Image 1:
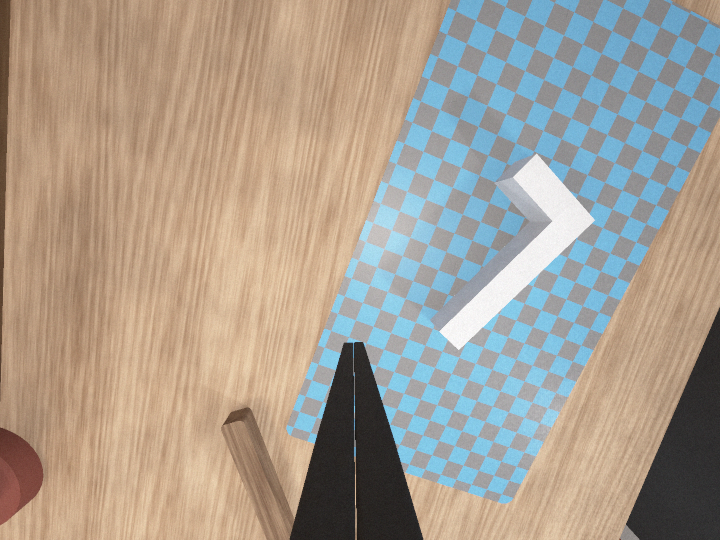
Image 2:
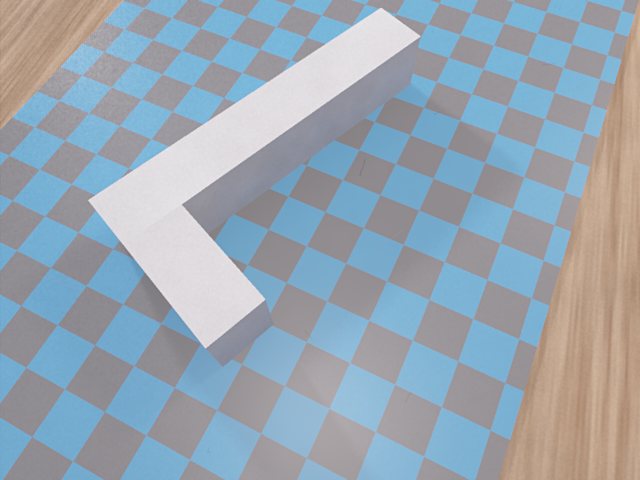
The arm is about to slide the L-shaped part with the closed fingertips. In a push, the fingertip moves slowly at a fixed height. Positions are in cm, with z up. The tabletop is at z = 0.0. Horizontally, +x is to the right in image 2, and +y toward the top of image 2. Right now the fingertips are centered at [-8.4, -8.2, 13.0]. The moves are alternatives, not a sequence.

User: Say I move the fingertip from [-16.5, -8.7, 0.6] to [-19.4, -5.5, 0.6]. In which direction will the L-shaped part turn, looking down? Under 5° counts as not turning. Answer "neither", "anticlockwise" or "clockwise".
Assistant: anticlockwise

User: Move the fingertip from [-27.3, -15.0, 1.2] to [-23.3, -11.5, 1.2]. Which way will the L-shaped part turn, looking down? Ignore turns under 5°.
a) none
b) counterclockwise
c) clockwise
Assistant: a

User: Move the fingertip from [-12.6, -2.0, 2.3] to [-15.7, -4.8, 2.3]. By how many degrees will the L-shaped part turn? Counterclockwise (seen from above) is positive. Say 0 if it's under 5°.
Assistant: 0
